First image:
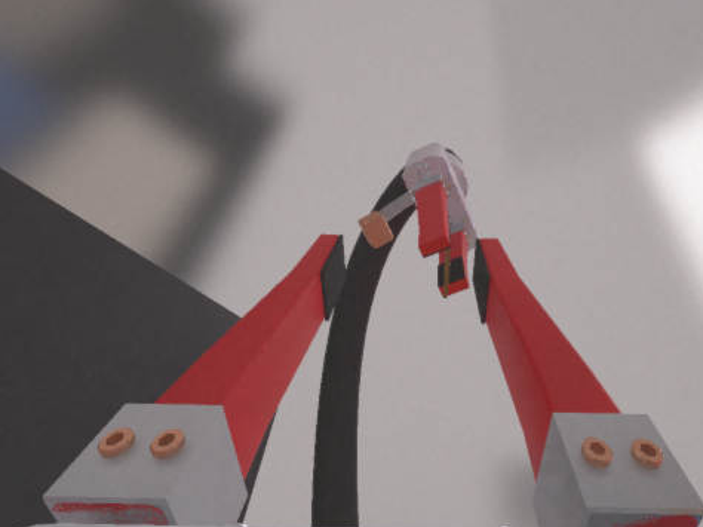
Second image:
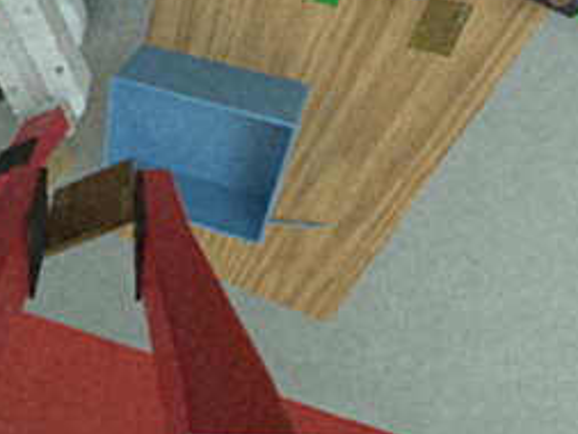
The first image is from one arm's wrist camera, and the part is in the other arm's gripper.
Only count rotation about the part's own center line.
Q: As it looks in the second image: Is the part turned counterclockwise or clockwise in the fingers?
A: Counterclockwise
